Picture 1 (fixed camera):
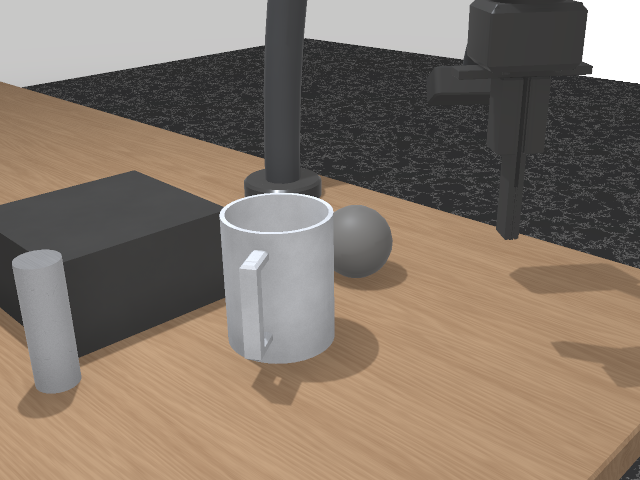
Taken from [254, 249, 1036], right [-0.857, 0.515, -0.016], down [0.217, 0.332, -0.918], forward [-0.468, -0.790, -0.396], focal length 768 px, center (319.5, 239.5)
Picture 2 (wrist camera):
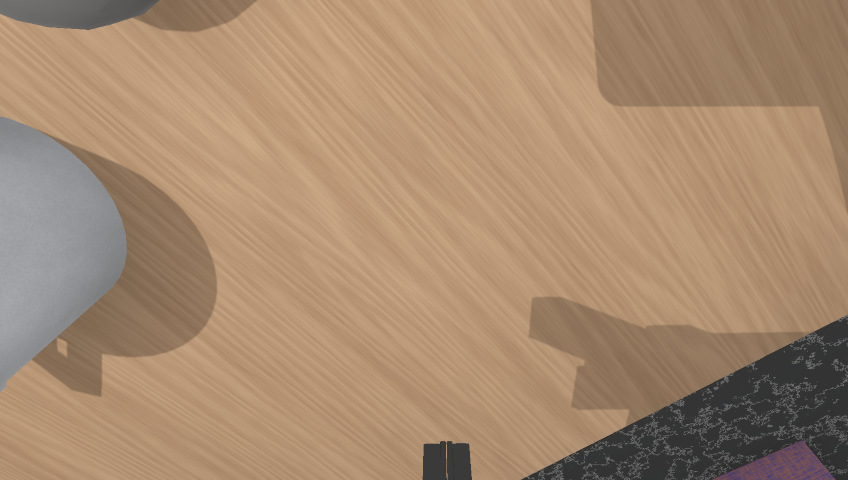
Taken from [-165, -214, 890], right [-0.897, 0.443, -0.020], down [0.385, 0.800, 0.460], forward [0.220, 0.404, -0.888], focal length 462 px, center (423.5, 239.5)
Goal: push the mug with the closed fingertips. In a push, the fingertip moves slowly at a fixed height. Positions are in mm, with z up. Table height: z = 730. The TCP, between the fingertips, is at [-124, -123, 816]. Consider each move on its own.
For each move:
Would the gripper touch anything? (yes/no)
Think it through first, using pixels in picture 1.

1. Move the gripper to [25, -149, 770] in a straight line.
Path of the gripper's tip: [506, 235] to [313, 330]
Height above the table: 86 mm to 40 mm
Nothing is in the way.
Answer: no

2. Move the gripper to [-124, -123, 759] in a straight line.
Path of the gripper's tip: [506, 235] to [500, 305]
Height above the table: 86 mm to 29 mm
Nothing is in the way.
Answer: no

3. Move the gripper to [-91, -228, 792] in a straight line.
Path of the gripper's tip: [506, 235] to [384, 230]
Height above the table: 86 mm to 62 mm
Nothing is in the way.
Answer: no
